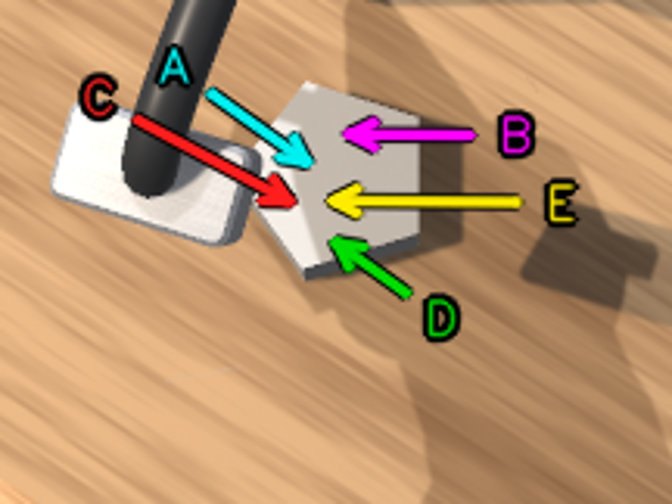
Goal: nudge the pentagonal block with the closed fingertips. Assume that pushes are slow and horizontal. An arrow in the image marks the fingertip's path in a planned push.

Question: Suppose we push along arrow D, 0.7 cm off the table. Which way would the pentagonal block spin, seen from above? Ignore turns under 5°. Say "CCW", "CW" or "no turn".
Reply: CW
